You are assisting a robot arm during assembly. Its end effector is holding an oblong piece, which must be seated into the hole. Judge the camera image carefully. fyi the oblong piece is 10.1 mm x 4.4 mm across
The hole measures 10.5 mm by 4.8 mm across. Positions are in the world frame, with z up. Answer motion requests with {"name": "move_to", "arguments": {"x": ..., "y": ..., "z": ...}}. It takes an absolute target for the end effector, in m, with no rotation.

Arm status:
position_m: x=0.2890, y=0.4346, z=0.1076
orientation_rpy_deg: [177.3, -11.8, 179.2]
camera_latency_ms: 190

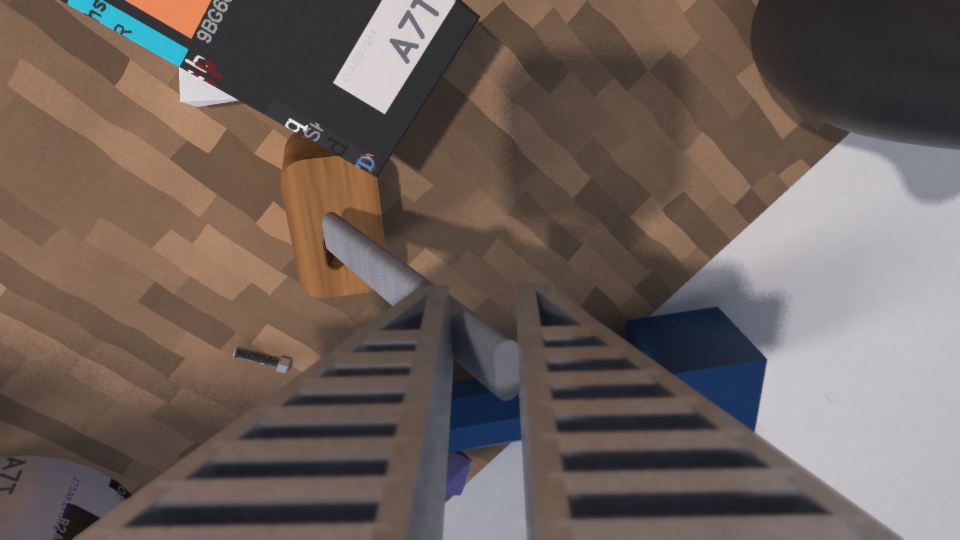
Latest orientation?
[177.3, -11.8, 179.2]
